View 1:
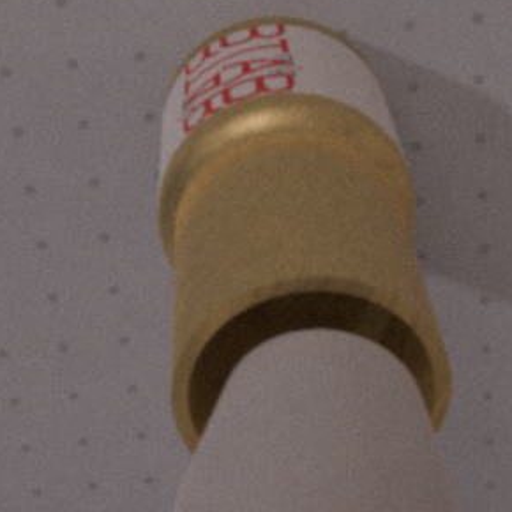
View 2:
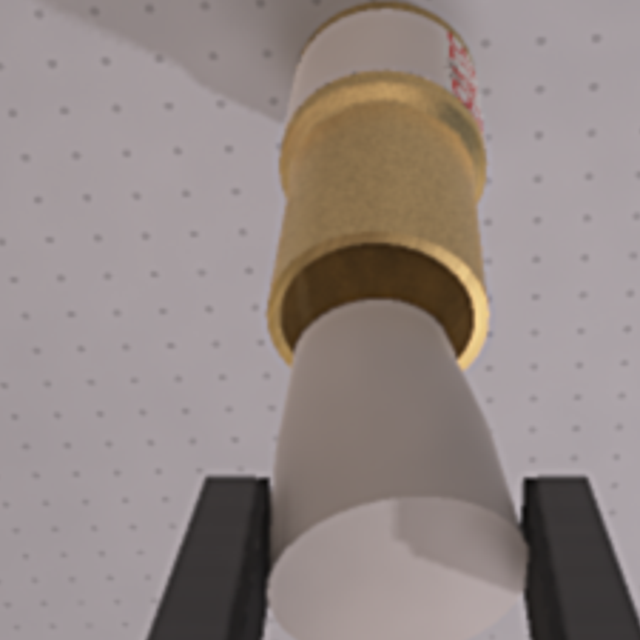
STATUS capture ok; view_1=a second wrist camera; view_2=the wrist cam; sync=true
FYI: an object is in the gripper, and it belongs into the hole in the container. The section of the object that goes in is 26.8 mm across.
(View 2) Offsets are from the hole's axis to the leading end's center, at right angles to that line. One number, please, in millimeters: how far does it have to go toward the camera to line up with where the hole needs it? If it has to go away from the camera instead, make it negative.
+2 mm
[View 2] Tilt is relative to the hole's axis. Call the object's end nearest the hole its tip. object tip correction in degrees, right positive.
7.2
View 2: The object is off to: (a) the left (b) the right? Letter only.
a
